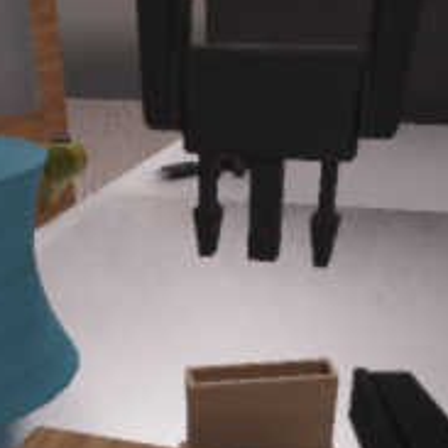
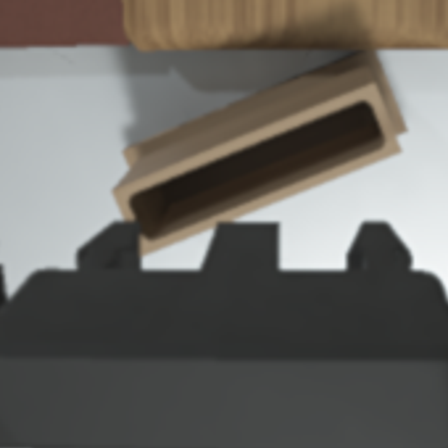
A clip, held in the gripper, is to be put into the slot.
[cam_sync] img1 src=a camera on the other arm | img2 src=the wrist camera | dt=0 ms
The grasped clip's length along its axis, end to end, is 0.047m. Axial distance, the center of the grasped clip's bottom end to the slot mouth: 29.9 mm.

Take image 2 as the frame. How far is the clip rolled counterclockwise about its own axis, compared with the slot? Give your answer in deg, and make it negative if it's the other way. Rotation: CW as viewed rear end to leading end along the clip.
-22

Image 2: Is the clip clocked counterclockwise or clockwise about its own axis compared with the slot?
clockwise

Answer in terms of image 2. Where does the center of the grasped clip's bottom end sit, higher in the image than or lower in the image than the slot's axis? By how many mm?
lower, 3 mm

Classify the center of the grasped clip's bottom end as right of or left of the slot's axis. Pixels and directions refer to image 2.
right

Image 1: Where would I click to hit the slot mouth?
(260, 371)

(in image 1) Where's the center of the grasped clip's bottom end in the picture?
(263, 257)

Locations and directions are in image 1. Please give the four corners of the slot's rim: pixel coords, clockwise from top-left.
(190, 369), (324, 360), (332, 373), (193, 383)

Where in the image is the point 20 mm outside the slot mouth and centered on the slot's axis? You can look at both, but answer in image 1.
(263, 300)

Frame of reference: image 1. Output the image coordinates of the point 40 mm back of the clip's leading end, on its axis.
(271, 80)

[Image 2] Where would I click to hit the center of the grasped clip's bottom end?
(249, 247)

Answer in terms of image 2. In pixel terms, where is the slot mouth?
(255, 171)

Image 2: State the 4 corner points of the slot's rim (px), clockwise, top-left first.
(124, 196), (368, 96), (388, 146), (146, 244)

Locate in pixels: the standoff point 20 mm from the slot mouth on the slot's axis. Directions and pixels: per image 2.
(246, 203)

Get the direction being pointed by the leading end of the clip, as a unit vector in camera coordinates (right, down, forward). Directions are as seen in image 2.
[0.01, -0.26, 0.96]

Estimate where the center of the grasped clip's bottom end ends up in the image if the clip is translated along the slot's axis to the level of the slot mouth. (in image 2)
(262, 192)

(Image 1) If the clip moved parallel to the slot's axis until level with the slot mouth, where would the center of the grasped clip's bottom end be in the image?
(259, 365)
